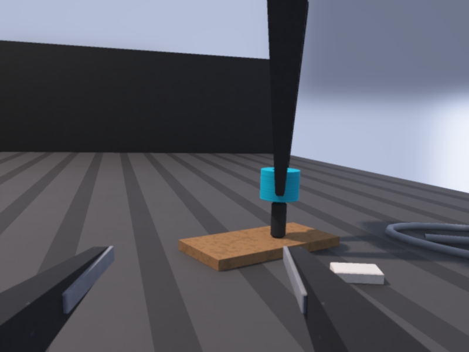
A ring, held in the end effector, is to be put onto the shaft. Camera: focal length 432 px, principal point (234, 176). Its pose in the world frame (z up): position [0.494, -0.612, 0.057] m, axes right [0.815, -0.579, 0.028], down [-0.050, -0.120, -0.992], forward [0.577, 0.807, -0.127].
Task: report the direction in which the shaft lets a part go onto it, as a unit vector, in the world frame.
[0.00, 0.00, -1.00]
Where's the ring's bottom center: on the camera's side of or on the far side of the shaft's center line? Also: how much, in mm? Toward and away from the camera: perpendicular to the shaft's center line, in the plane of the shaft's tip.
Can't tell exactly from this view: somewhere between 13 mm to the camera's side and 2 mm to the far side. I'd look again from closer, or from another side.
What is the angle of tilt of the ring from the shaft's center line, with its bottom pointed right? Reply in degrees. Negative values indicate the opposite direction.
0
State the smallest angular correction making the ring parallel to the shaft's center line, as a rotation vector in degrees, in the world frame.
[0, 0, 0]
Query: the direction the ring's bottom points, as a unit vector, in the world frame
[0.00, 0.01, -1.00]
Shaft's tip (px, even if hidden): (279, 201)
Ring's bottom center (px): (279, 198)
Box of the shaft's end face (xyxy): [274, 200, 284, 202]
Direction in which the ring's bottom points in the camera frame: [-0.03, 0.99, 0.13]
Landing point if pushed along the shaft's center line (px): (279, 201)
